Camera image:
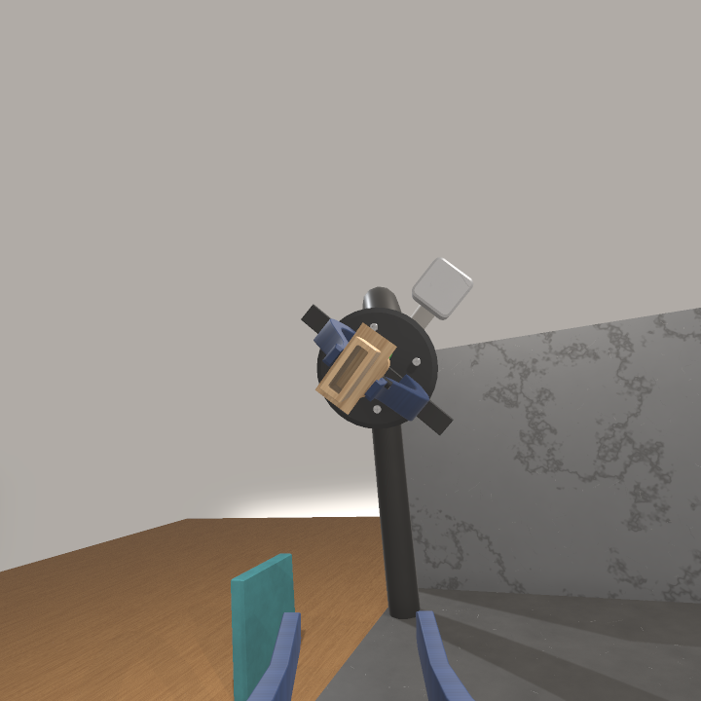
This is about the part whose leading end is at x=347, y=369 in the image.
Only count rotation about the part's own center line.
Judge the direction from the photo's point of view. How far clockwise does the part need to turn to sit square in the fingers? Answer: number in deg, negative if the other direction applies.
4

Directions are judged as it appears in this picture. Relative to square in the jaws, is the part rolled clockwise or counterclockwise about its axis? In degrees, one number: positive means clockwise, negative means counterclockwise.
-4

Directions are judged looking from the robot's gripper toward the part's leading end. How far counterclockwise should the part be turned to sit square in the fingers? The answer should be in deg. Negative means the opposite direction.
4

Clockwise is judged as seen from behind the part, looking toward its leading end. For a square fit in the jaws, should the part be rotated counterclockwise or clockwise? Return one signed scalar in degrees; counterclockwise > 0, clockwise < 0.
4
